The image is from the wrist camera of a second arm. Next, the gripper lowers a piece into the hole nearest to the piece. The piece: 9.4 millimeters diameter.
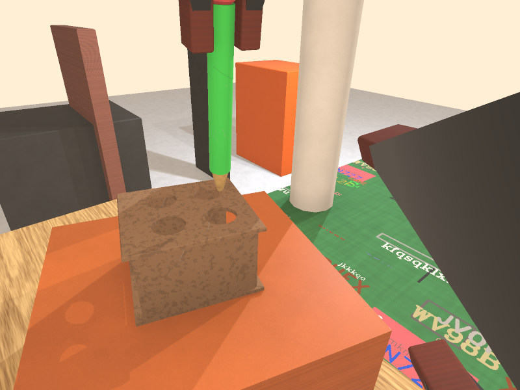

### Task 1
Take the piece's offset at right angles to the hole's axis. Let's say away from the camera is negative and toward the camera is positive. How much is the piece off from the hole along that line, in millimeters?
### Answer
+2.6 mm
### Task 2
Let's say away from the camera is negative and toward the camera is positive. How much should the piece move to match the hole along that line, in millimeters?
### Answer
-2.6 mm
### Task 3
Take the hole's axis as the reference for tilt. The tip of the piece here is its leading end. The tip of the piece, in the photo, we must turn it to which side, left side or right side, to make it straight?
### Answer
right
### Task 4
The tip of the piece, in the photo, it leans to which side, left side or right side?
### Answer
left
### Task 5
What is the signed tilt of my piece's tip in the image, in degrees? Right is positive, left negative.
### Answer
-2°
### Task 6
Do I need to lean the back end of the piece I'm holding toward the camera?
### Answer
No.
